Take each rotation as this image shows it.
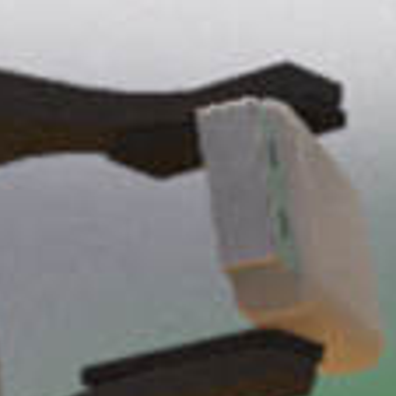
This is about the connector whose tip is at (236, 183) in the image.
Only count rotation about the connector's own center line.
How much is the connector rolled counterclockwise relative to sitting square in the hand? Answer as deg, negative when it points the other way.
+13
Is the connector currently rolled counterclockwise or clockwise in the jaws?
counterclockwise
